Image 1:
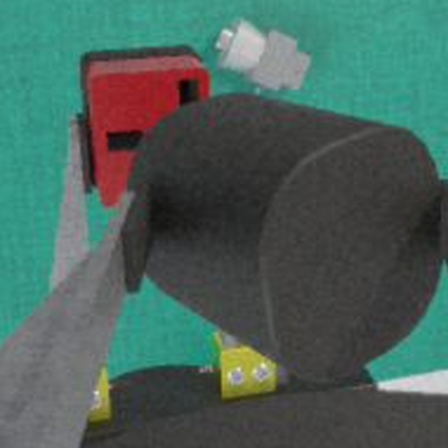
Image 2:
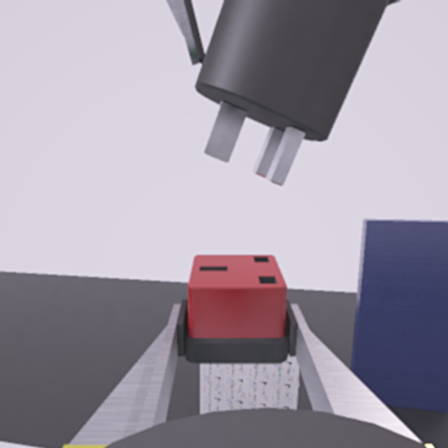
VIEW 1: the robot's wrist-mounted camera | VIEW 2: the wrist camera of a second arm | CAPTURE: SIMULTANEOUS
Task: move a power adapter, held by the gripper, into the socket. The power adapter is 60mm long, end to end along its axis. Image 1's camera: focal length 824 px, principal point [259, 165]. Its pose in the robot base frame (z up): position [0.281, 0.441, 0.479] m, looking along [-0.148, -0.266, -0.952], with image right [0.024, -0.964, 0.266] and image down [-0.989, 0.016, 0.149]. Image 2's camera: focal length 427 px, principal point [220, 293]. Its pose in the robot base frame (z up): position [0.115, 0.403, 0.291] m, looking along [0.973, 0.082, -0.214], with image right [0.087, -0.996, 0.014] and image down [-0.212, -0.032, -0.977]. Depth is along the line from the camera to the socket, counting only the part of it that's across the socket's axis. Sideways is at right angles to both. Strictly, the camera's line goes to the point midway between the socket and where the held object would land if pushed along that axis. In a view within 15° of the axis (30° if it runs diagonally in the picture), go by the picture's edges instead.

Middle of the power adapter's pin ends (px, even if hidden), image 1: [176, 179]
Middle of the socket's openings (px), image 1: [154, 138]
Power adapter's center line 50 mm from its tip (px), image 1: [325, 240]
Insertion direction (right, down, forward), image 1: [-0.26, -0.30, 0.92]
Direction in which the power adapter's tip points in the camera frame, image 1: [-0.59, -0.20, 0.78]
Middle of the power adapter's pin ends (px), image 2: [237, 167]
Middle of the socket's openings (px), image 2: [235, 268]
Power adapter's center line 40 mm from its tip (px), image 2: [292, 28]
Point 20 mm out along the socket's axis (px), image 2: [236, 208]
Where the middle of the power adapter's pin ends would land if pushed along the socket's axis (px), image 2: [236, 269]
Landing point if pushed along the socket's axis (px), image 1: [155, 139]
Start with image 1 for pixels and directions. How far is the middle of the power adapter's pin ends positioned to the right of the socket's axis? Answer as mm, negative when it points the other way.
0.1
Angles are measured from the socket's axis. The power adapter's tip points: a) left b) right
a
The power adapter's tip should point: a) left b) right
b
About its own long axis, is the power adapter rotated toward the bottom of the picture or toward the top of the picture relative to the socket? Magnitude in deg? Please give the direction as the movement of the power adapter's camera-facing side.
Down, 6°
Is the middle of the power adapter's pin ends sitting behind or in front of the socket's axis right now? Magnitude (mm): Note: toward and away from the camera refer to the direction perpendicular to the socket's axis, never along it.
Behind, 0.4 mm
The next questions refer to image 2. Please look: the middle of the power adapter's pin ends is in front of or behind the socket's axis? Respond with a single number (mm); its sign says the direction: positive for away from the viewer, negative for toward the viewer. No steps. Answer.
-0.3
